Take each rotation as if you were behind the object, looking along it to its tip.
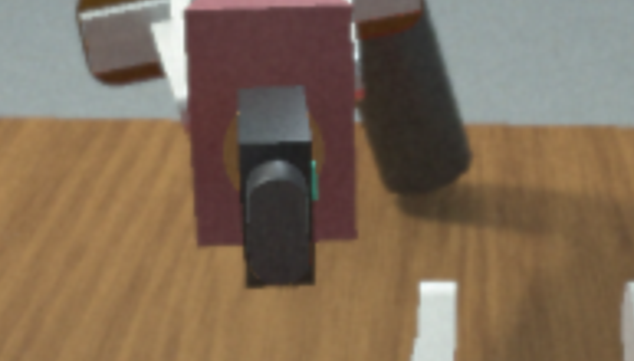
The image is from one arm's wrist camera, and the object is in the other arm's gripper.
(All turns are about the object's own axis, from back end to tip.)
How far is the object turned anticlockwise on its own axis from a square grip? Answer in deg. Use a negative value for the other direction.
+8
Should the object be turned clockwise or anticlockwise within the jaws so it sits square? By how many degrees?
clockwise, 8°
